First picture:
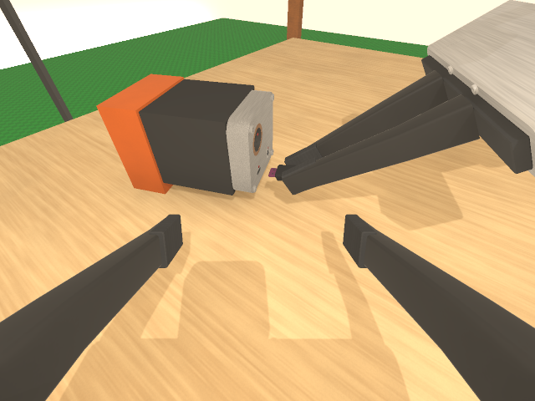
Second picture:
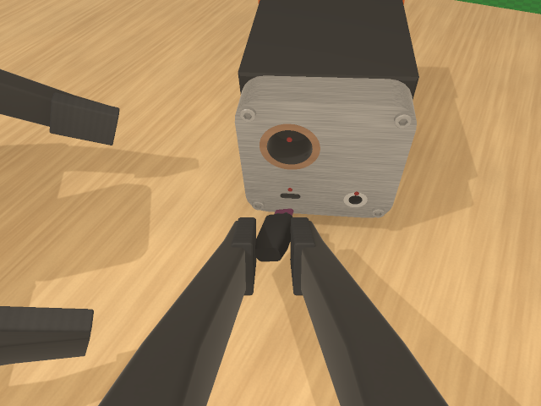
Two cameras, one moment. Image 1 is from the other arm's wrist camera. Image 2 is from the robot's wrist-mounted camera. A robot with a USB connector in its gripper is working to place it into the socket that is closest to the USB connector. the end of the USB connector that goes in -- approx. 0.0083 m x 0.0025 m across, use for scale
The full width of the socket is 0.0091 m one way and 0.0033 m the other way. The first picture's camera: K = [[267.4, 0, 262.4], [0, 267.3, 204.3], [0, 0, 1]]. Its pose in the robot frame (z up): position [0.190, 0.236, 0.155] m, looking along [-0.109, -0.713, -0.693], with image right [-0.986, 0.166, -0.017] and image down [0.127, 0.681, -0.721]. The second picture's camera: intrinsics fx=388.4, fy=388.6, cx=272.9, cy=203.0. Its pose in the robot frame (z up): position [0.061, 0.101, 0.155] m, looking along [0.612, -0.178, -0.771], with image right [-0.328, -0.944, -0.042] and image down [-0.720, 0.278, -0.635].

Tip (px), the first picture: [270, 172]
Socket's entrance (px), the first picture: [258, 170]
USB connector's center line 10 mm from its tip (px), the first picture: [281, 172]
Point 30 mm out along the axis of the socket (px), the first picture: [295, 176]
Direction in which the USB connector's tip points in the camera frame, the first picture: [-0.88, -0.09, 0.46]
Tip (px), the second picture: [284, 211]
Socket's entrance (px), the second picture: [290, 196]
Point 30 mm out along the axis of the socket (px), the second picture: [283, 253]
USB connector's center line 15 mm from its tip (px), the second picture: [275, 233]
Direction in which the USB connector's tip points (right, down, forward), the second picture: [0.25, -0.58, 0.78]
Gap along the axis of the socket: 0.010 m
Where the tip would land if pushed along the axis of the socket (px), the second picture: [286, 193]
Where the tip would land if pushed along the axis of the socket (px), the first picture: [258, 170]
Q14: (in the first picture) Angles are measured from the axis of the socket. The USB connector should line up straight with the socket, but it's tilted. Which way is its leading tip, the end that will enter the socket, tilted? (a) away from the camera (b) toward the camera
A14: a
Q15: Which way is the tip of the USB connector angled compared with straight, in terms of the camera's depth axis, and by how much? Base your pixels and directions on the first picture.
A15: Away from the camera, 15°
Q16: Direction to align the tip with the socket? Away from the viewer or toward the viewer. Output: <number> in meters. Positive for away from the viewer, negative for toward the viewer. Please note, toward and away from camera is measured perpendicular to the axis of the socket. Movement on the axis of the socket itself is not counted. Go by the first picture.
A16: 0.002
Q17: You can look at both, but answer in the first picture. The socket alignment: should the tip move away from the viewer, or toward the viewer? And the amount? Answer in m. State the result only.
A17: 0.002 m away
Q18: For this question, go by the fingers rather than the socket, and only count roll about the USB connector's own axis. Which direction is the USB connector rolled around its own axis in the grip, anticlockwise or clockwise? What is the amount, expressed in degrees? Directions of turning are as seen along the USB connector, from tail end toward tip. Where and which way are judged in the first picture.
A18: 17° anticlockwise
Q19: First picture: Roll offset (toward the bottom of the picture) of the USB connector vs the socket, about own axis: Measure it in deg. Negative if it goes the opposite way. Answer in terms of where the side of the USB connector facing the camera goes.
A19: 18
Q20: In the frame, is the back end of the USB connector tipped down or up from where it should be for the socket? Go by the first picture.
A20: up
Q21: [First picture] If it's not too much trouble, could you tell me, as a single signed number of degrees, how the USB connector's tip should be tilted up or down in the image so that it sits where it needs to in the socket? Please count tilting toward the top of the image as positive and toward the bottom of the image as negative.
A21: +6°
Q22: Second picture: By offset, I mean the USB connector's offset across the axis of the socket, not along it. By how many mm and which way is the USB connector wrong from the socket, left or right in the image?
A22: 2 mm left
